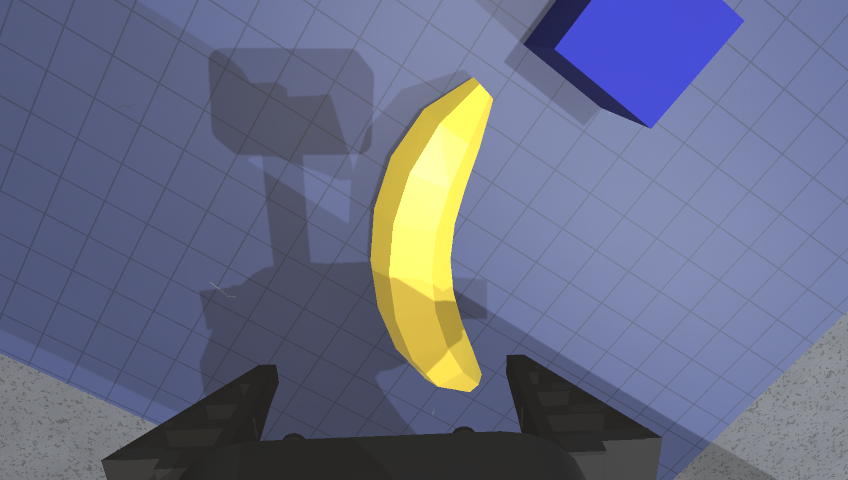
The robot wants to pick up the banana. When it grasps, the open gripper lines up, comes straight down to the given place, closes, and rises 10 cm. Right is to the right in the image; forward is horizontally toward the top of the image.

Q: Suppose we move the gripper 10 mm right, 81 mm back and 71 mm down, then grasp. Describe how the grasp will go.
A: The fingers miss it, and close on air.
